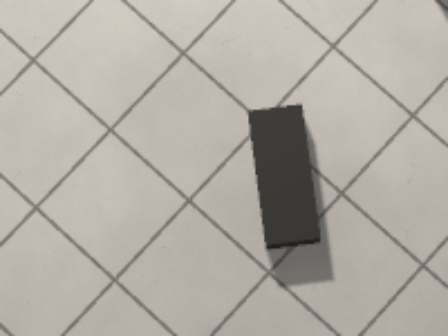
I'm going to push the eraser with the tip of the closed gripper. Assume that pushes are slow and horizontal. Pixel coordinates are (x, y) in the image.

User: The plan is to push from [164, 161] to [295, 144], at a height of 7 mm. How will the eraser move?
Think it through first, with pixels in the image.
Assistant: In the image, it goes mostly right.
The center of mass is at [284, 177].
The push's line passes above the center of mass.
Pushing right, above the center of mass, turns it clockwise.
Answer: It slides, and turns clockwise by about 40° (seen from above).
